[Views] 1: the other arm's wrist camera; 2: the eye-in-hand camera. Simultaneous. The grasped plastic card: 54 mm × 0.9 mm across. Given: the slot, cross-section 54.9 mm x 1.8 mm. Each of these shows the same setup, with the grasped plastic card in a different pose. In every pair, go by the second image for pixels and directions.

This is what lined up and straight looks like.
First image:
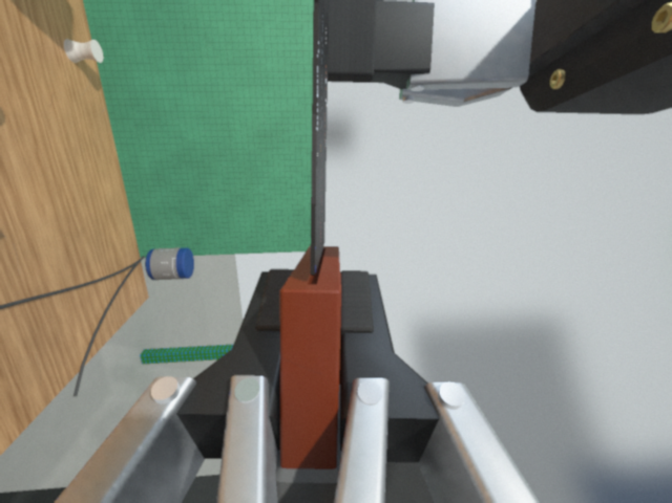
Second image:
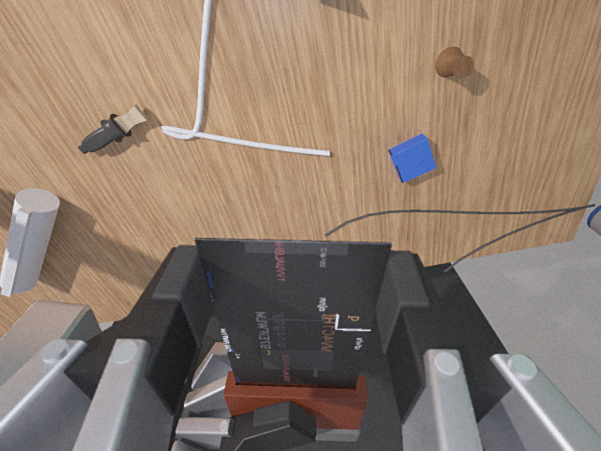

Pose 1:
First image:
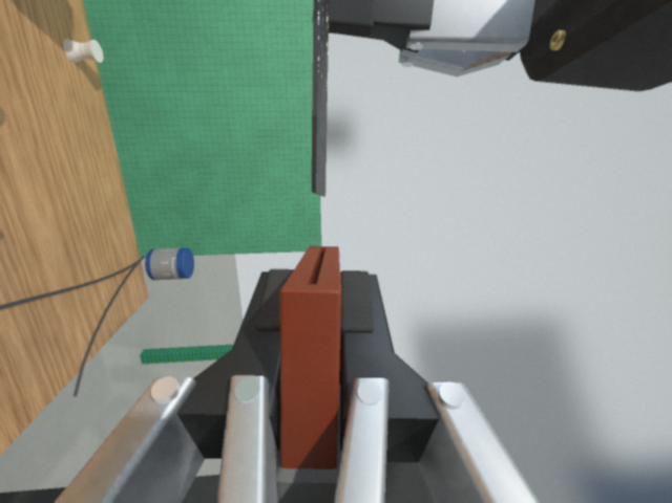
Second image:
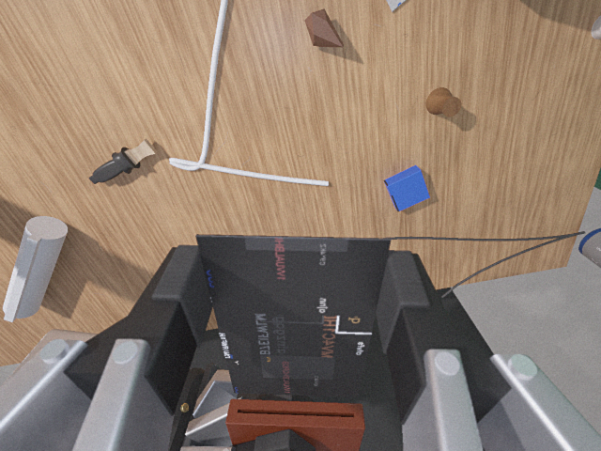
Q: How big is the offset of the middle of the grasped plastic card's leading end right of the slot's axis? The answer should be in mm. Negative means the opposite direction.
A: 0
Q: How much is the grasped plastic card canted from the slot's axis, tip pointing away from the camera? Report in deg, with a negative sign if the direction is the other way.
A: 0
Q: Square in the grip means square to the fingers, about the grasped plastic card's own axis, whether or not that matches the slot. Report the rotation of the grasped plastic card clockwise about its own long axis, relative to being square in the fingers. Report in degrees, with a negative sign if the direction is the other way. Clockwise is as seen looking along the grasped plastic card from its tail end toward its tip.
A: 0
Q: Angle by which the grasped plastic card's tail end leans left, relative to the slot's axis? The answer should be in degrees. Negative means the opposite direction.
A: 0
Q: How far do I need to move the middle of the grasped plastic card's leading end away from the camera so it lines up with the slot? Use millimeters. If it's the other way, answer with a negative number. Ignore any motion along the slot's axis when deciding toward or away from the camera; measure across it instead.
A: 0
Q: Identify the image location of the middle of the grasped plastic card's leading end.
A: (295,394)
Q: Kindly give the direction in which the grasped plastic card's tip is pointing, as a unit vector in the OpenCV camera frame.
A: [0.00, 0.82, 0.57]

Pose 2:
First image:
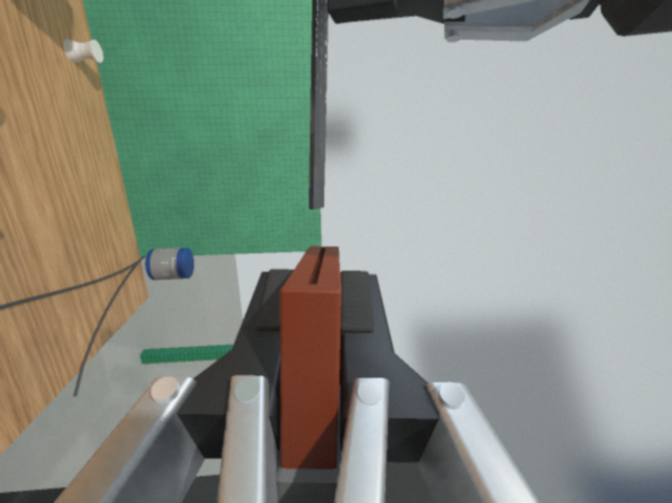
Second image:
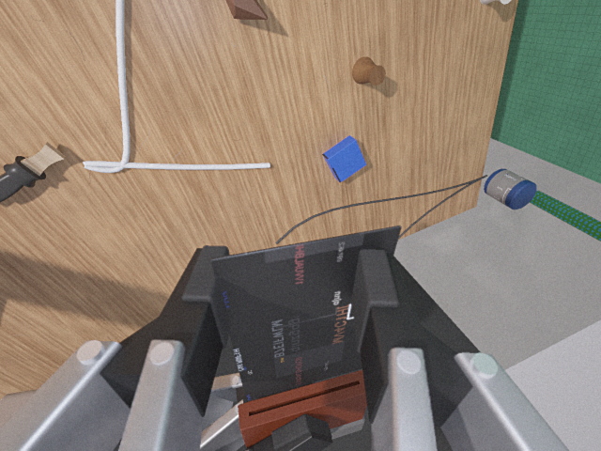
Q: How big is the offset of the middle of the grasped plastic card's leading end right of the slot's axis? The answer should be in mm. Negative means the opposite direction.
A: 0
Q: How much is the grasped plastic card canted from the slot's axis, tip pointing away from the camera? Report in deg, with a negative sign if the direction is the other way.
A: 0
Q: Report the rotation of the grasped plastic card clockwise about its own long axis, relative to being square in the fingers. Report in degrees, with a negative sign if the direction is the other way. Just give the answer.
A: -17
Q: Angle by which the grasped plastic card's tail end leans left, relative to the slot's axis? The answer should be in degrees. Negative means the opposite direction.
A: 0
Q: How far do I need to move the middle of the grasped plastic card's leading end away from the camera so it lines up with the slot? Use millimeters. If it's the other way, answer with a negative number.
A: 0
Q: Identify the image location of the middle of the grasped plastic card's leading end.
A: (306,383)
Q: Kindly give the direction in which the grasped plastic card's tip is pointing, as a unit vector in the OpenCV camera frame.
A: [-0.01, 0.78, 0.63]

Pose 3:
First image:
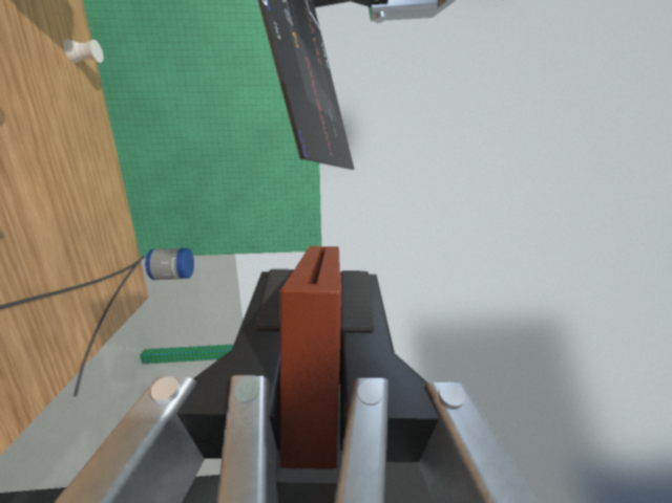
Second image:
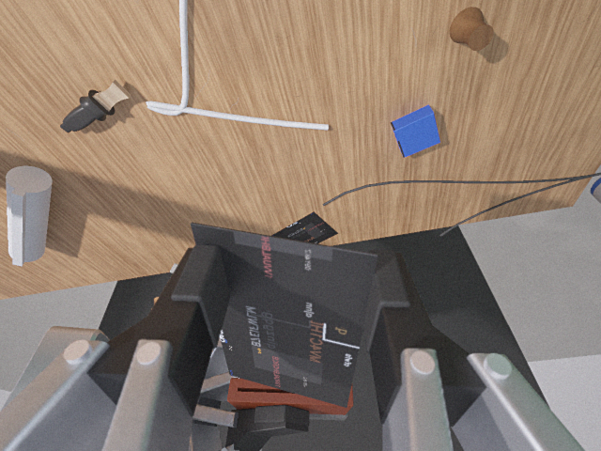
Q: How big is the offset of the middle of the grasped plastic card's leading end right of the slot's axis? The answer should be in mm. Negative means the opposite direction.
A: -1
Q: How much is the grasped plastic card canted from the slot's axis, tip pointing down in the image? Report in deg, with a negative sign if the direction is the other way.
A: +16
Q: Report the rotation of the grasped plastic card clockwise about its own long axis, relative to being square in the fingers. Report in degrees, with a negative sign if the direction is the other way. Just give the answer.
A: +13
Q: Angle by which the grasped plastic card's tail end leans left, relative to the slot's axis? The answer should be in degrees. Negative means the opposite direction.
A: -1
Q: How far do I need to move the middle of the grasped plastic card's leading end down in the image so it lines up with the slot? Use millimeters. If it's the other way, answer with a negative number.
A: -4
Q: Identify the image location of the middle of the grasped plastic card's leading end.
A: (286,390)
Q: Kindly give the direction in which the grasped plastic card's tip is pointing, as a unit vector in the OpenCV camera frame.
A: [0.00, 0.81, 0.59]
